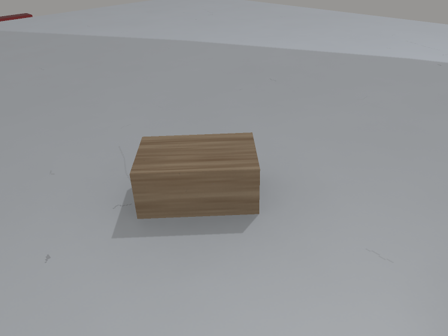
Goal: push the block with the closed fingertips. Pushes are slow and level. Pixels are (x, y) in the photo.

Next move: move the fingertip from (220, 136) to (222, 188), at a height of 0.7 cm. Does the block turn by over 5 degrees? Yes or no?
Yes

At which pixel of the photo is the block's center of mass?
(197, 173)

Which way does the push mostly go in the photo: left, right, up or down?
down
